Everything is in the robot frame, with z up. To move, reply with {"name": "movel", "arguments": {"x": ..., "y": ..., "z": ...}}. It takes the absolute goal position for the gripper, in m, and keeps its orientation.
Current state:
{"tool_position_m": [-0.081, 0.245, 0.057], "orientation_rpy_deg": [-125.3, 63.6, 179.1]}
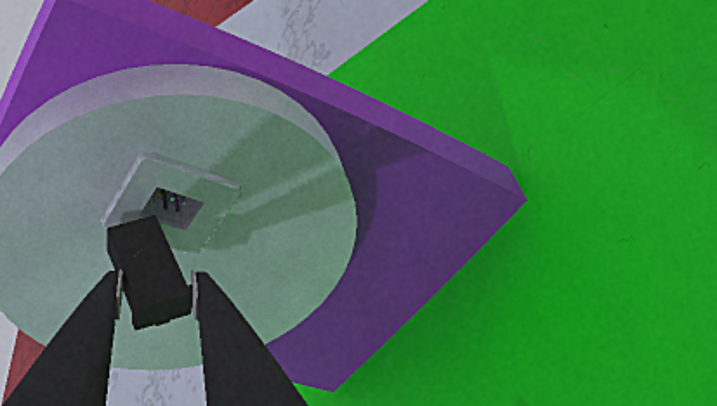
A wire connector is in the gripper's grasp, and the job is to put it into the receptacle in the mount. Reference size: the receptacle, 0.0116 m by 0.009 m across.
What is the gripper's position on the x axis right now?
-0.081
